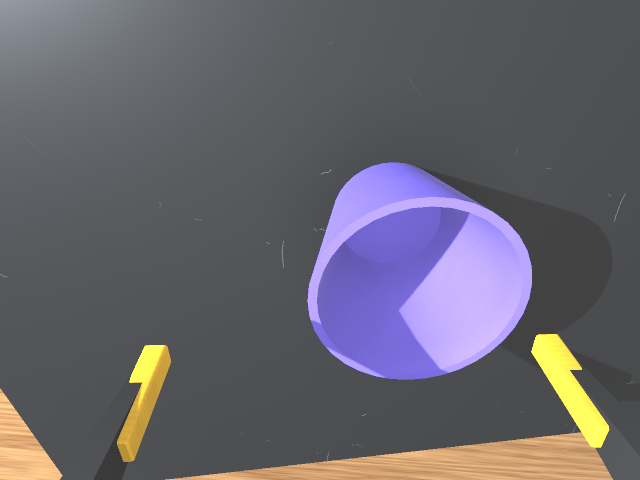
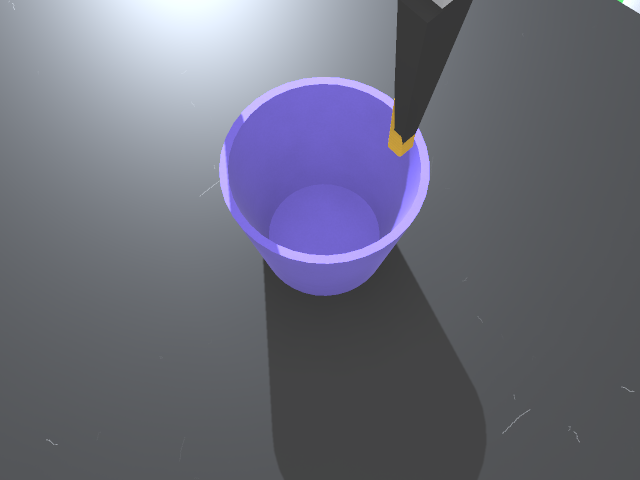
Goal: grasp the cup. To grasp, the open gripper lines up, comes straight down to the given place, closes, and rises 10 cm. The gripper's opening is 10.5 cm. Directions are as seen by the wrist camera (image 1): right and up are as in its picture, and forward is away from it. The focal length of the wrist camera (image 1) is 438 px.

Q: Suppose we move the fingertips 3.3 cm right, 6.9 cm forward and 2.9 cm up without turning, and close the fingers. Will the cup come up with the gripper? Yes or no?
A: Yes

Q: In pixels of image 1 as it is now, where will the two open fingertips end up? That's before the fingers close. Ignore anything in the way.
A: (296, 248) and (531, 242)

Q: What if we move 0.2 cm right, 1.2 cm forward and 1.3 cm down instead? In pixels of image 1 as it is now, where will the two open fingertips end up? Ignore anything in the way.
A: (189, 384) and (521, 375)

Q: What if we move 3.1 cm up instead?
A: (169, 246) and (532, 237)

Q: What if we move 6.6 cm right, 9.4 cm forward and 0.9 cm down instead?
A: (365, 322) and (572, 316)

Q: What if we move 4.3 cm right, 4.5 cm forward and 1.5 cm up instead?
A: (320, 285) and (587, 278)

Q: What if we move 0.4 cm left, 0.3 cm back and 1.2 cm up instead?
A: (151, 311) and (521, 301)

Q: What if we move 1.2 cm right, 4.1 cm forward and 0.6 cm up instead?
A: (237, 310) and (511, 303)

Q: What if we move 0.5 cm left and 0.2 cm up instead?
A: (153, 345) and (516, 335)
